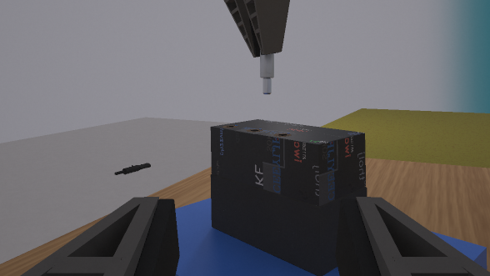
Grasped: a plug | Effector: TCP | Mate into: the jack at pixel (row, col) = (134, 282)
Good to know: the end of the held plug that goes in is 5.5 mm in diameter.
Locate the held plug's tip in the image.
(266, 94)

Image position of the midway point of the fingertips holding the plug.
(267, 54)

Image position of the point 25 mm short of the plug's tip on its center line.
(267, 56)

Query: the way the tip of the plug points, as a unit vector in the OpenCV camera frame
[0.00, 1.00, -0.08]

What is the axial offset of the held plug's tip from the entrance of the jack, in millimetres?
28 mm

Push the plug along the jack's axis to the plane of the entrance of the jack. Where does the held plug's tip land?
(267, 137)

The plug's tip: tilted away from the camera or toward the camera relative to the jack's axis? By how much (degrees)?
Unclear from this view: probably between 23° toward and 6° away. A closer look or another angle would help.

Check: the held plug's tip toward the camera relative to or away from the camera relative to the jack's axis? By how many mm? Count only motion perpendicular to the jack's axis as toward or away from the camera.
Can't tell exactly from this view: probably between 19 mm toward and 3 mm toward. I'd look again from closer, or from another side.
